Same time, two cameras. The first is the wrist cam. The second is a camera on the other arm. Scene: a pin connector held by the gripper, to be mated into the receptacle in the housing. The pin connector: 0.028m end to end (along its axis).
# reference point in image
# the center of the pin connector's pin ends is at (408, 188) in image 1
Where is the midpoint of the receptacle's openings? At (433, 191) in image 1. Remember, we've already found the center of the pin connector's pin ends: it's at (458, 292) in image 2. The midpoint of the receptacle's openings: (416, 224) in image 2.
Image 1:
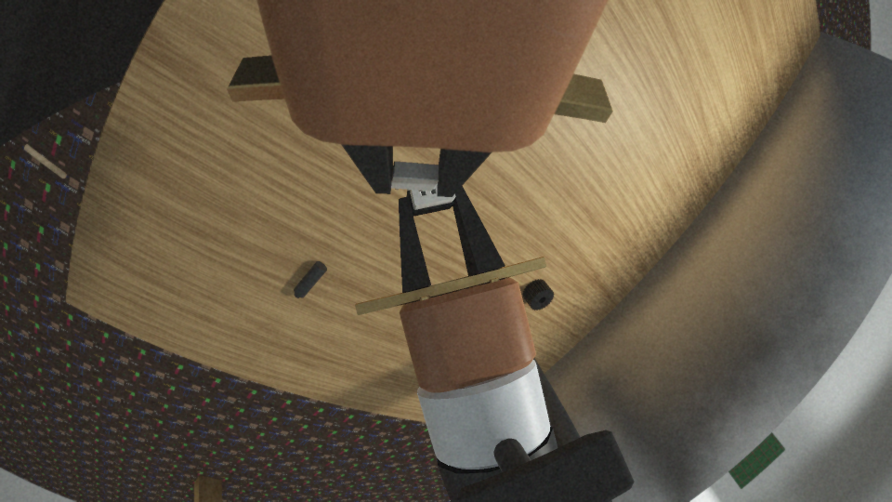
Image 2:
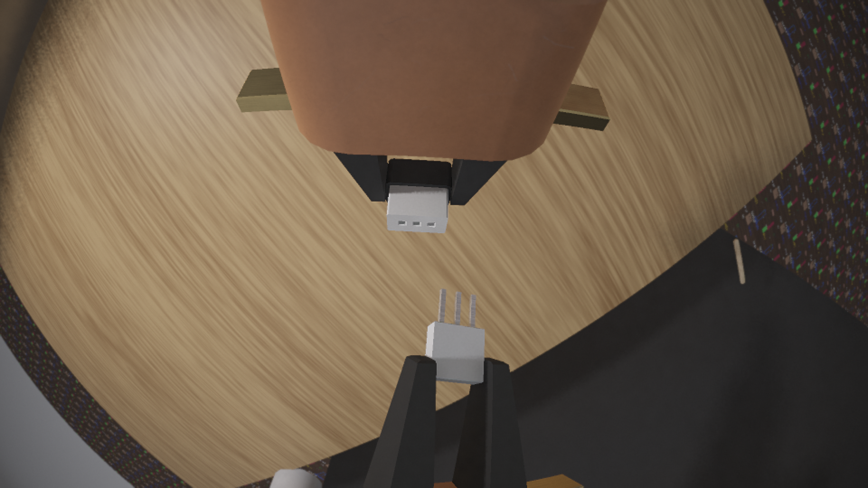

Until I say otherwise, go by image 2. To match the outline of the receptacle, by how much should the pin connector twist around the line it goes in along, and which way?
Anticlockwise, 15°.
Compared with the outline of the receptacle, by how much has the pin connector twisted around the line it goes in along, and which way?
Clockwise, 15°.
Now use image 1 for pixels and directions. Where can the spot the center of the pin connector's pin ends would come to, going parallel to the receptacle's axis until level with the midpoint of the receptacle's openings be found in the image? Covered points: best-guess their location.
(407, 201)
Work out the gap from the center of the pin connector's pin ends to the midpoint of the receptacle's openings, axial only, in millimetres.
26
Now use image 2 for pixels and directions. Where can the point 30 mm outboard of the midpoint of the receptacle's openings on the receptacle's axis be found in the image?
(413, 305)
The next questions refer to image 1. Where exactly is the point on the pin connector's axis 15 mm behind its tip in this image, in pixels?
(412, 180)
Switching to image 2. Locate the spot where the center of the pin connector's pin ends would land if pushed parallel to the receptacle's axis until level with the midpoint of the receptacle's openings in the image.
(457, 223)
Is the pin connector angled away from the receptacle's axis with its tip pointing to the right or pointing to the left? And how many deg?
3° right
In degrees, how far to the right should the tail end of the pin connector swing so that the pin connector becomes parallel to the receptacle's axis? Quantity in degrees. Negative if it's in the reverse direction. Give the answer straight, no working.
3
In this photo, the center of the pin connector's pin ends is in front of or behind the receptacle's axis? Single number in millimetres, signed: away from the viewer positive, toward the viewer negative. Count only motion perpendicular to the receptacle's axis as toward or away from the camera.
-1
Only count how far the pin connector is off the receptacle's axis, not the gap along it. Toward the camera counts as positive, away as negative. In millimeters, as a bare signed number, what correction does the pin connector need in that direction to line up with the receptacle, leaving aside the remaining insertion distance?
-1
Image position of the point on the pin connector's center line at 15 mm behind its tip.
(455, 338)
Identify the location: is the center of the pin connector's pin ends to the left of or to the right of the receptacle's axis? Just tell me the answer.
right
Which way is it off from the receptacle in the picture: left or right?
Right
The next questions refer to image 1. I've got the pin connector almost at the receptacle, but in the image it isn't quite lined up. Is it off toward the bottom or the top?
bottom
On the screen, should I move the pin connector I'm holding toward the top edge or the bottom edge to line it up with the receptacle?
top
